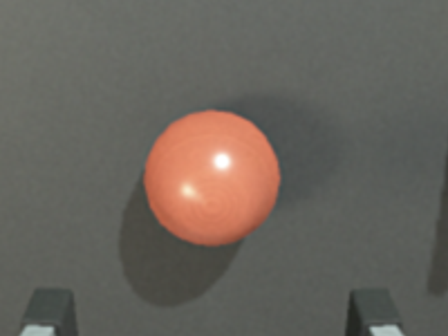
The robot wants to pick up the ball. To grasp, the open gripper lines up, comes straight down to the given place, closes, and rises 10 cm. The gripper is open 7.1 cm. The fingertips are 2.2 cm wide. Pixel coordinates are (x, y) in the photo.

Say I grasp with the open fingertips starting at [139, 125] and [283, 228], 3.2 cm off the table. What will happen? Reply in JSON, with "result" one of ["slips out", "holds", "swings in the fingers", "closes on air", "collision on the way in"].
{"result": "holds"}
